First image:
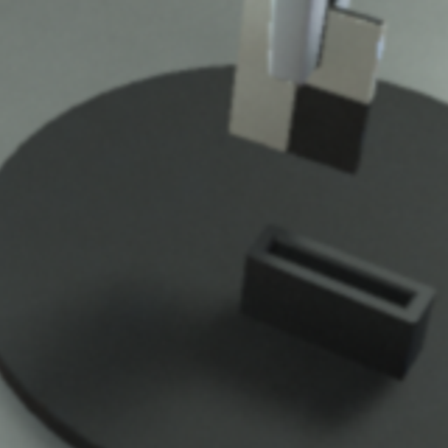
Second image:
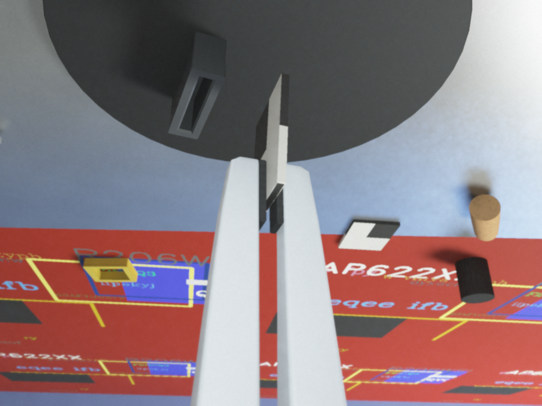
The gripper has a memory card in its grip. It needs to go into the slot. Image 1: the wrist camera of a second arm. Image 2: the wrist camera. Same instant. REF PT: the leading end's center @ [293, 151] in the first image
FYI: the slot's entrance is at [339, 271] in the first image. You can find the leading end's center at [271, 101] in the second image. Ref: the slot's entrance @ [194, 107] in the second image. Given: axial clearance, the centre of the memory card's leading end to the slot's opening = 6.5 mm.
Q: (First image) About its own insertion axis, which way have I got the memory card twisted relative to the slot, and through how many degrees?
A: Counterclockwise, through 4 degrees.
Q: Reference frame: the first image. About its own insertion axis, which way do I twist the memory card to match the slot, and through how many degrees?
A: Clockwise, through 4 degrees.
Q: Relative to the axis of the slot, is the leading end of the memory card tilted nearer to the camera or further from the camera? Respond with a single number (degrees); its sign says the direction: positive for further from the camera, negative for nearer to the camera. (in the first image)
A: 2
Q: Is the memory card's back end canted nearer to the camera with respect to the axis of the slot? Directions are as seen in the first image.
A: Yes
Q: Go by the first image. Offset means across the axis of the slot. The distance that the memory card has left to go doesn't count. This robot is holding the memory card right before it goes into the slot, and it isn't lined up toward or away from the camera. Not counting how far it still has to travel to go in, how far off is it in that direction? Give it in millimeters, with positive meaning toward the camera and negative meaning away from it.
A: -22.5 mm
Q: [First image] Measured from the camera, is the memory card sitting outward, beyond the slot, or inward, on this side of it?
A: Outward
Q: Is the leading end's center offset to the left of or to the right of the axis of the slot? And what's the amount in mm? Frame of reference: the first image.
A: Left, 11.1 mm
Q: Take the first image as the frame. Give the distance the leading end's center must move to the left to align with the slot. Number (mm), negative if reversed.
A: -11.1
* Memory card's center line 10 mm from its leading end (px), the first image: [300, 107]
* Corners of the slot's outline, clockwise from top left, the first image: [276, 237], [414, 293], [405, 306], [266, 250]
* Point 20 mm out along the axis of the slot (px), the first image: [355, 180]
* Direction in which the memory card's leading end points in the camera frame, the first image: [-0.06, 0.72, 0.69]
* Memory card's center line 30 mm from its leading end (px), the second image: [266, 198]
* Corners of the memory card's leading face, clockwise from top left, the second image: [281, 72], [289, 74], [263, 127], [256, 125]
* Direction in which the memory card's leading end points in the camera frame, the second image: [0.04, -0.88, 0.47]
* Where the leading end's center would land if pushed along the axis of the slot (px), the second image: [271, 83]
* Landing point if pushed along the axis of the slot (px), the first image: [289, 179]
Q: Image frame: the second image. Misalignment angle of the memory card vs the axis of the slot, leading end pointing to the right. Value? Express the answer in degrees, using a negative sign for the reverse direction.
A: 2
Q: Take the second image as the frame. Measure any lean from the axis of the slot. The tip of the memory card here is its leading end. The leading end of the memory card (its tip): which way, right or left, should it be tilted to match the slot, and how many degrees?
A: Left, 2°
